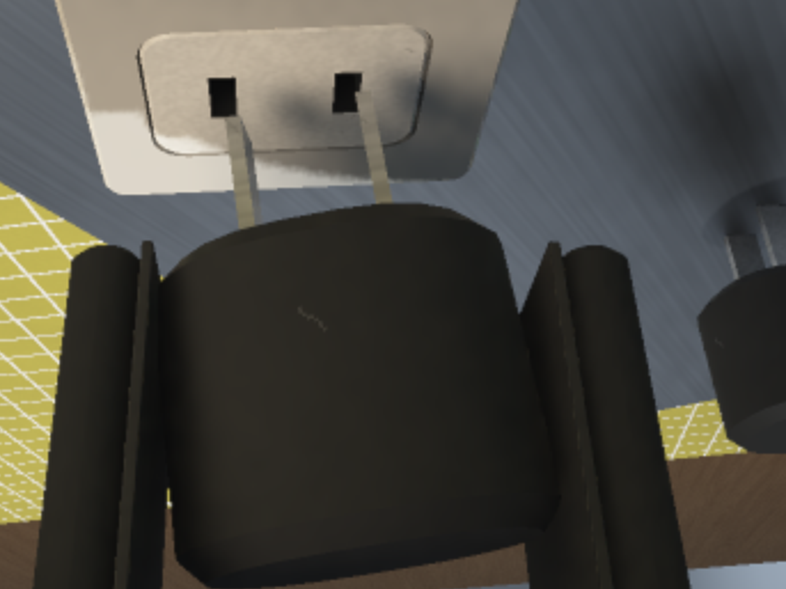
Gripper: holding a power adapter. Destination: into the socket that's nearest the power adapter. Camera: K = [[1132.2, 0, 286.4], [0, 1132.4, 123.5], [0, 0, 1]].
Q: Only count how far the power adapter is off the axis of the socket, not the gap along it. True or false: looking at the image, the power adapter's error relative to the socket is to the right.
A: True
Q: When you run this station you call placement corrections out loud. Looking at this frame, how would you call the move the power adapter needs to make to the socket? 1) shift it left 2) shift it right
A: 1
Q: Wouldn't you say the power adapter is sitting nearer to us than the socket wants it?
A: Yes
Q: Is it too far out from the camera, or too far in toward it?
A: Too far in toward the camera, 3.1 mm.
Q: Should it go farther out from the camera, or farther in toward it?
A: Farther out from the camera, 3.1 mm.
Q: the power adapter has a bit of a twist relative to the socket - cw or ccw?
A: ccw
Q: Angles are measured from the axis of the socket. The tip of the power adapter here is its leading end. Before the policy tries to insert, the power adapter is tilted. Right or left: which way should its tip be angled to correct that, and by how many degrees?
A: Right, 5 degrees
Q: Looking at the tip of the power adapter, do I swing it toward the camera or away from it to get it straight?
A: Away
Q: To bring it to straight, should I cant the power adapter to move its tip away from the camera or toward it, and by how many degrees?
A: Tip away from the camera, 5°
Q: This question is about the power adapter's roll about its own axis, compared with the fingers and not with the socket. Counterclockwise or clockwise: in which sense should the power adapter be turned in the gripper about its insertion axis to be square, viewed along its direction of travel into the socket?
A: Clockwise
